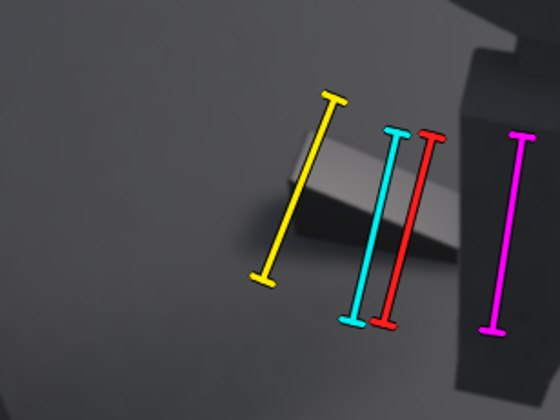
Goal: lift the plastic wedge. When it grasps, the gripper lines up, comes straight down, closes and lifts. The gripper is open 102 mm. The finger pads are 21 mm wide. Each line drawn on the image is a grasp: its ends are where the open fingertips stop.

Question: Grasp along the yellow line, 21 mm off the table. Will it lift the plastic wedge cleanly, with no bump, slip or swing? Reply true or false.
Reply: true
